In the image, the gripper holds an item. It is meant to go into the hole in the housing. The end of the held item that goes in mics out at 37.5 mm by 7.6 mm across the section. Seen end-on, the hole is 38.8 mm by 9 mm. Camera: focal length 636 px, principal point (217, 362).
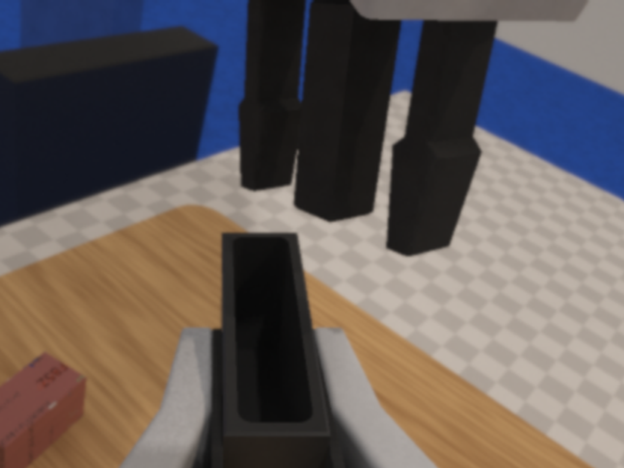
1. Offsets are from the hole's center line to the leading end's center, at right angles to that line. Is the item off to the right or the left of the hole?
It's off to the right.
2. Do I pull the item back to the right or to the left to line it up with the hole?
left
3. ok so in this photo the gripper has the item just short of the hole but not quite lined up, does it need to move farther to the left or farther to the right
farther to the left
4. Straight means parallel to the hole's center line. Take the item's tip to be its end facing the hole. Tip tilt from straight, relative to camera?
14° toward the camera.
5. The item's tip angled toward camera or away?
toward
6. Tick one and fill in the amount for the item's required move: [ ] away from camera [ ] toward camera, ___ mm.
Toward camera, 9 mm
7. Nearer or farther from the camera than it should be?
farther
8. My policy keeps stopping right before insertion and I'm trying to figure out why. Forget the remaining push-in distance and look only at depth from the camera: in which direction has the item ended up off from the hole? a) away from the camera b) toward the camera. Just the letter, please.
a
